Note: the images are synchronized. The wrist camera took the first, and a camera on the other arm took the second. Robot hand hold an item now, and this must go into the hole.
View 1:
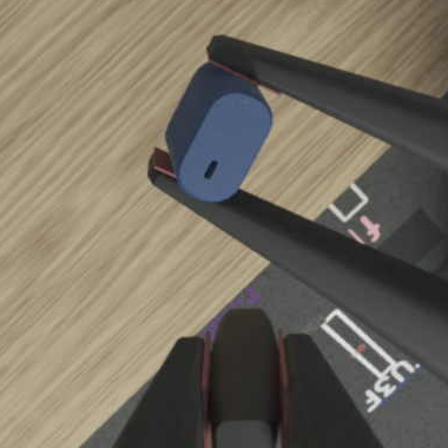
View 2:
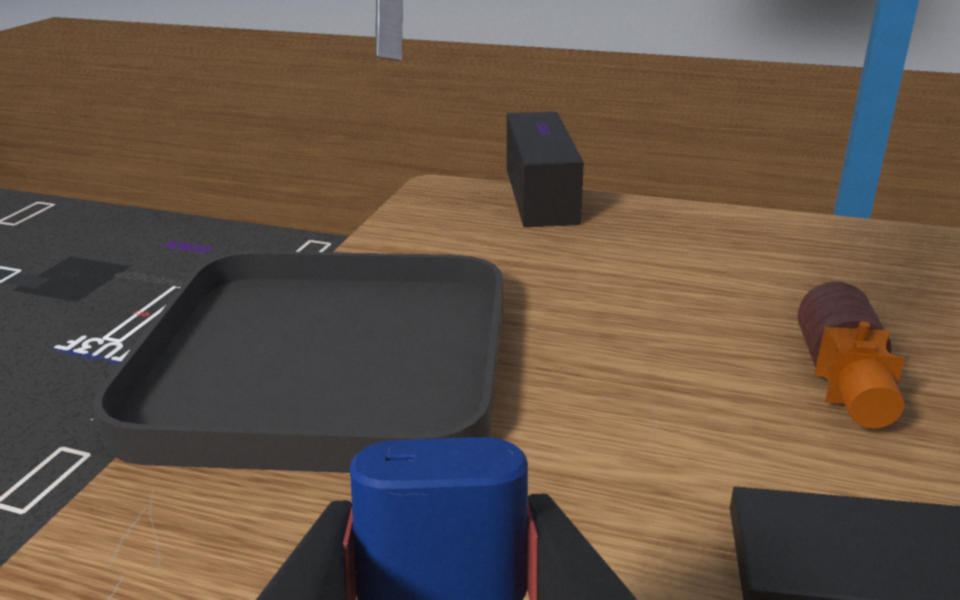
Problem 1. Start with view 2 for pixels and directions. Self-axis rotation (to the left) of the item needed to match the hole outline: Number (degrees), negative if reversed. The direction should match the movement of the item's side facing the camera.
28
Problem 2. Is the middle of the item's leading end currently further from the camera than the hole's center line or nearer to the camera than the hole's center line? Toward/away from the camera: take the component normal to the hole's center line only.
further
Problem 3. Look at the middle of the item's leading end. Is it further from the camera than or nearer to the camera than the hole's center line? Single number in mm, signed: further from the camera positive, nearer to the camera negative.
3
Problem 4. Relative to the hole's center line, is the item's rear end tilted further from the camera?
yes
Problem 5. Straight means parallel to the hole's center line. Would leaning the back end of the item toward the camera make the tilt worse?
No
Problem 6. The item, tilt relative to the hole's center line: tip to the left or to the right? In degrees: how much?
3° left
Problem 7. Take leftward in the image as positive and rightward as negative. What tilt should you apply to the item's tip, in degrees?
-3°
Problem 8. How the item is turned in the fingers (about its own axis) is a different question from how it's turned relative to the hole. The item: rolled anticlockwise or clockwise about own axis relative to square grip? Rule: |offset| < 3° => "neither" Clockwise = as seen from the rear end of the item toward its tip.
neither
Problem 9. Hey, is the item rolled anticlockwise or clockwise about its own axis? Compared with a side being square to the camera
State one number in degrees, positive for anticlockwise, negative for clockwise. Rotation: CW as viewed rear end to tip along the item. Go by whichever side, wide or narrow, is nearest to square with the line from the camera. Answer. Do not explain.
25
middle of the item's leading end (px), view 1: (245, 301)
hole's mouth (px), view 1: (210, 169)
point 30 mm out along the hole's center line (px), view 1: (233, 231)
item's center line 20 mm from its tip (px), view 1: (245, 355)
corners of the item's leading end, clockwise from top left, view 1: (242, 290), (248, 290), (248, 312), (243, 312)
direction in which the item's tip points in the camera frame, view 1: [-0.03, -0.19, 0.98]
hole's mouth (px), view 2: (400, 457)
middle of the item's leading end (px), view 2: (388, 58)
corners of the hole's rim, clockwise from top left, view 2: (386, 456), (414, 455), (414, 459), (385, 460)
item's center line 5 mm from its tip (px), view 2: (389, 22)
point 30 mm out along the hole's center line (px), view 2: (393, 266)
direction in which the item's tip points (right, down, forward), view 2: [-0.02, 1.00, 0.04]
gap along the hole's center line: 59 mm
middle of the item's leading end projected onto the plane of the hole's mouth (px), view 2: (402, 448)
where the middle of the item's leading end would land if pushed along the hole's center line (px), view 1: (197, 163)
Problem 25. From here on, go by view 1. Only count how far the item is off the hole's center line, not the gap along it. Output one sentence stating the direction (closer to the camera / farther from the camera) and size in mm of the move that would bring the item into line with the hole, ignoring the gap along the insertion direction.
Move it 3 mm farther from the camera.
